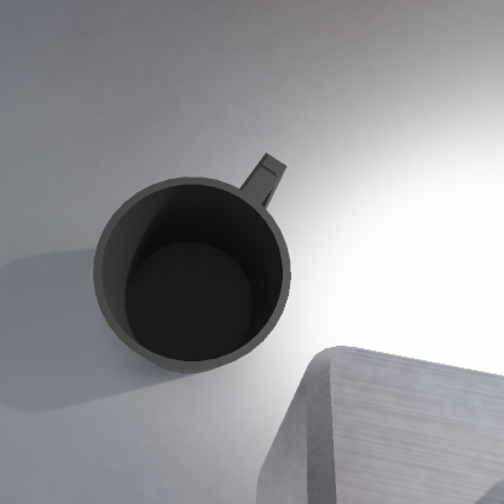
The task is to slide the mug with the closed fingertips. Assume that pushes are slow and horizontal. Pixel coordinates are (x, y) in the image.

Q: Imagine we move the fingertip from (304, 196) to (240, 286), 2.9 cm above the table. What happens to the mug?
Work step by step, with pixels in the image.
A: In the image, it goes mostly down.
The center of mass is at (196, 283).
The push's line passes right of the center of mass.
Pushing down, right of the center of mass, turns it clockwise.
Answer: It slides, and turns clockwise by about 20° (seen from above).
